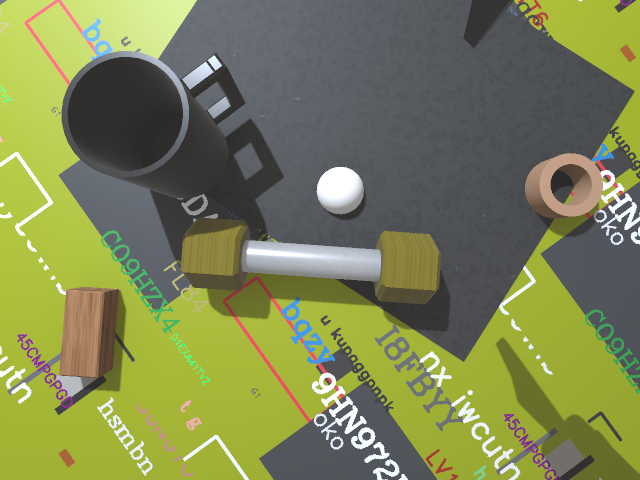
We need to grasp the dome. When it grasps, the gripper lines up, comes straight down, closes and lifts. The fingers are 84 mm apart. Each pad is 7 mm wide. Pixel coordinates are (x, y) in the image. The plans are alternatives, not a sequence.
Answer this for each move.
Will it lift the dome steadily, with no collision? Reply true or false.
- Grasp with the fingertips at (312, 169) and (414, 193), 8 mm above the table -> false
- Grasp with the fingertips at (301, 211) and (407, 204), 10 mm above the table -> false
